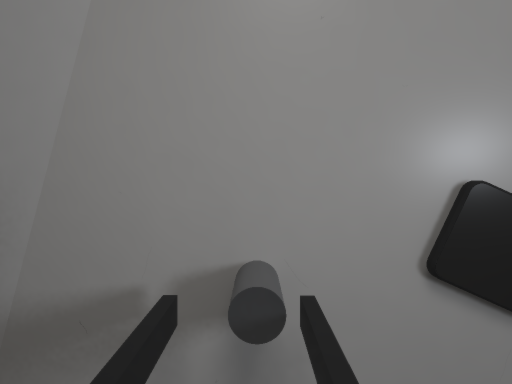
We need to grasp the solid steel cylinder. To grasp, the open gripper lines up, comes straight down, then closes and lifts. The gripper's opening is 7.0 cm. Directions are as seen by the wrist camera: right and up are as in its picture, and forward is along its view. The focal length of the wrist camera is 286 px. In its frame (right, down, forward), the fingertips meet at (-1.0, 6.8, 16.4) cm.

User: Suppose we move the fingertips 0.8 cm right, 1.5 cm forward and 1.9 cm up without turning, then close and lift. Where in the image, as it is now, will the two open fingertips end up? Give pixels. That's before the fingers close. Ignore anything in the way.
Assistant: (196, 269) and (308, 270)

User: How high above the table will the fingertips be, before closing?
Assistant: 1.5 cm

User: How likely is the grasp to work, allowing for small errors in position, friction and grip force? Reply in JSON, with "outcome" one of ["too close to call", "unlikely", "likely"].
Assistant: {"outcome": "likely"}
